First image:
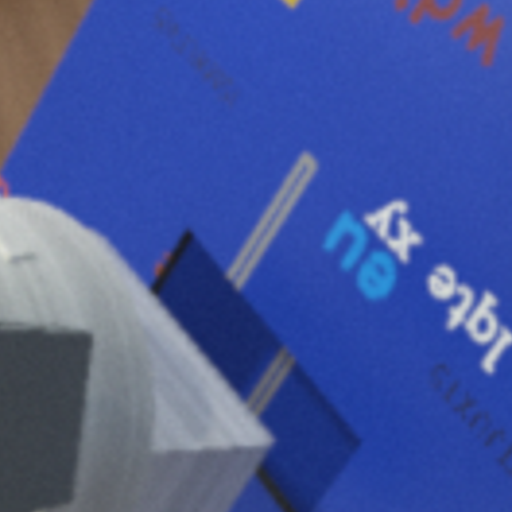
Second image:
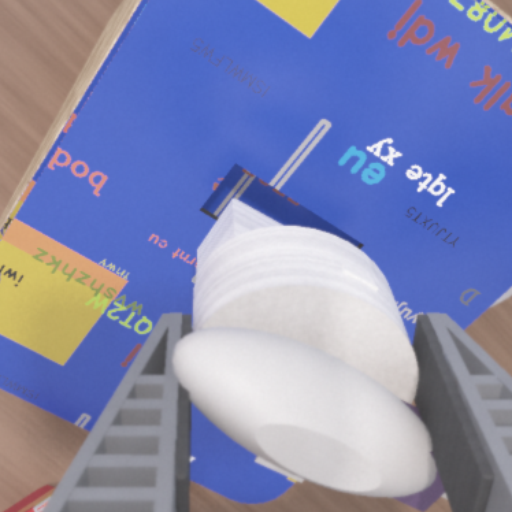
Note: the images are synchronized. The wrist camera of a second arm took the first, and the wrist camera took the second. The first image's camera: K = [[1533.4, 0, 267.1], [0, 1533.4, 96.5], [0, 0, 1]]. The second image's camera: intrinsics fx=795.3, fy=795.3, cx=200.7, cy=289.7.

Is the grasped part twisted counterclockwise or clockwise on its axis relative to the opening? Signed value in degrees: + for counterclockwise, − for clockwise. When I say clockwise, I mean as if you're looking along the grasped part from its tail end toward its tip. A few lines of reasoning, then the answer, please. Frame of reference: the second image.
Across its tip, its midline runs from [218, 222] to [350, 294]
Matched to the opening, that would run from [220, 219] to [347, 297]
So it's rolled about 3° counterclockwise
Final answer: 3
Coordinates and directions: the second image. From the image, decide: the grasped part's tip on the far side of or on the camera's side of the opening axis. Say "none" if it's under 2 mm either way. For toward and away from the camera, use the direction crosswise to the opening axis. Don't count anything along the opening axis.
none
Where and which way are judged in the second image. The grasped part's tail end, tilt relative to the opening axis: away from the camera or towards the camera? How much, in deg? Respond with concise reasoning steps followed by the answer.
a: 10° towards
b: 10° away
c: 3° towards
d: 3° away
If it were straight, the grasped part would be seen about 33° from end-on
It's seen about 30° from end-on
Its tail end leans 33 - 30 = 3° towards the camera, so its tip points away from the camera
Final answer: c
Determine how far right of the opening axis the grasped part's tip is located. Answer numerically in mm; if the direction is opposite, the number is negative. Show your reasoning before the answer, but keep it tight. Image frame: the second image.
Tip at [285, 259], opening at [282, 227]
Gap along the axis ≈ 11.2 mm
Pushed straight in, it lands at [282, 228]
Its miss has a component of 0.2 px left
Scale that way ≈ 5.3 px/mm
Offset = 0.2 / 5.3 = 0.0 mm
Final answer: 0.0
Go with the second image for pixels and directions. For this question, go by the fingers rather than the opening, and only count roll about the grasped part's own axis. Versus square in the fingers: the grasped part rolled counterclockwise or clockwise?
clockwise
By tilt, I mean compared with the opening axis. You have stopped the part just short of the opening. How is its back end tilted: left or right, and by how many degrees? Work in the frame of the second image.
Right, 2°
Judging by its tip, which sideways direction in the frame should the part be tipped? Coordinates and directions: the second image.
Right
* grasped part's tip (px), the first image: [156, 378]
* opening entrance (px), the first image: [240, 372]
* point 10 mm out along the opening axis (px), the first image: [166, 377]
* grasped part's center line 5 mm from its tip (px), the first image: [116, 379]
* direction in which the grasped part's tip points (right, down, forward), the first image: [0.65, 0.13, 0.75]
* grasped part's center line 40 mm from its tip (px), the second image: [310, 406]
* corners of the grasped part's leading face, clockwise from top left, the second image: [234, 198], [368, 272], [332, 316], [201, 246]
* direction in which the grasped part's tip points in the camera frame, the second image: [0.01, -0.53, 0.85]
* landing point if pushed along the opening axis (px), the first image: [239, 373]
